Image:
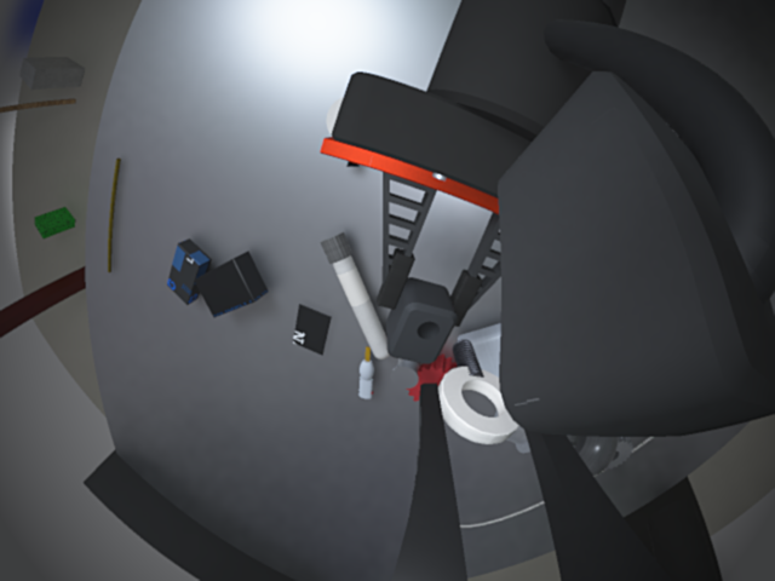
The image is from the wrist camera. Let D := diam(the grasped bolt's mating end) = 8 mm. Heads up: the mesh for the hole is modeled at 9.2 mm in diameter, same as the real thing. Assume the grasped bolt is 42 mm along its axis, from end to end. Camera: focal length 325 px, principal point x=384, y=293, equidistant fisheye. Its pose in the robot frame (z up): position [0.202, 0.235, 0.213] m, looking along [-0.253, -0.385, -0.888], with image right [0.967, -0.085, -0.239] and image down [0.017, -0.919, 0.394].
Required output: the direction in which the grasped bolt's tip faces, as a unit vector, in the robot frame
[-0.26, 0.15, -0.95]
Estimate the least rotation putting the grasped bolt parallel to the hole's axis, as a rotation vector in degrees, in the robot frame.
[0, -1, 0]
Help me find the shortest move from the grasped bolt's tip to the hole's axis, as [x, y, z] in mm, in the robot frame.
[-11.1, -0.2, 2.8]
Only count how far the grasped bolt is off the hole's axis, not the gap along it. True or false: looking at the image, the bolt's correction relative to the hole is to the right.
False
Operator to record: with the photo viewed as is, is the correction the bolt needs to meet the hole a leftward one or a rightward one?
Leftward
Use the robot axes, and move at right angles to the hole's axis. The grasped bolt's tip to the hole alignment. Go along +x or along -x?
-x
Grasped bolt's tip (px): x=462, y=346
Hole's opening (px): x=428, y=330
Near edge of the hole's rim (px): x=425, y=322
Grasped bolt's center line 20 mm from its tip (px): x=474, y=385
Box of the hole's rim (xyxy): [417, 321, 439, 339]
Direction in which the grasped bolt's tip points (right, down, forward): [-0.03, -0.51, 0.86]
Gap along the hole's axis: 12 mm
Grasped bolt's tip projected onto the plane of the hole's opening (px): x=456, y=327
